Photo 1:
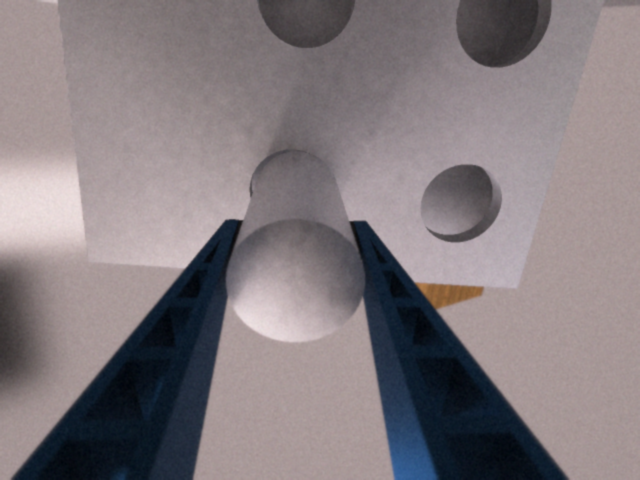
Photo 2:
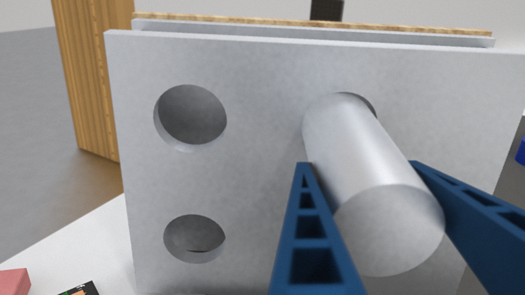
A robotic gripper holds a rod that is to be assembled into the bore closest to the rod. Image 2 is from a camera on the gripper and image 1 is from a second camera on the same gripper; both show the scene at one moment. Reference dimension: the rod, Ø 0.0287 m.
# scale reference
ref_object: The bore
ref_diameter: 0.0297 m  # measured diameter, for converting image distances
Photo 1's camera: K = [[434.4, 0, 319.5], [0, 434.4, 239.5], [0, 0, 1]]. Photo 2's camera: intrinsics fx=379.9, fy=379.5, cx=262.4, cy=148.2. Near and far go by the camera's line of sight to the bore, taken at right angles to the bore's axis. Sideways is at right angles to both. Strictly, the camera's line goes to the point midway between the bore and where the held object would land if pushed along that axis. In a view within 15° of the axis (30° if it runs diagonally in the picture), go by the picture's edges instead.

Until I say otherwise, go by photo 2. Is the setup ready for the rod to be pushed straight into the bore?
No. Move the rod 1.4 mm right and 0.9 mm to the far side. Then slide it straight in.
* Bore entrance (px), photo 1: (292, 191)
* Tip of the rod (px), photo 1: (296, 192)
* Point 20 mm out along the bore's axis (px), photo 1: (291, 209)
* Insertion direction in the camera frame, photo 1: [-0.05, -0.38, 0.92]
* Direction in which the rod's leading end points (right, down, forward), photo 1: [-0.05, -0.38, 0.92]
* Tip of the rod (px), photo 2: (336, 126)
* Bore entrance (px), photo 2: (340, 126)
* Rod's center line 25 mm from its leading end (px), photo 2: (349, 154)
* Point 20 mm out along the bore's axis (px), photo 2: (351, 148)
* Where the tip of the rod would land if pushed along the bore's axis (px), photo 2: (336, 126)
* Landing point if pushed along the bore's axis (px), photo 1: (296, 192)
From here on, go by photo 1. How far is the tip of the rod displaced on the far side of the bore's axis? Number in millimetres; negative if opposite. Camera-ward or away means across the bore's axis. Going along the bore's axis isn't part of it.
0.1
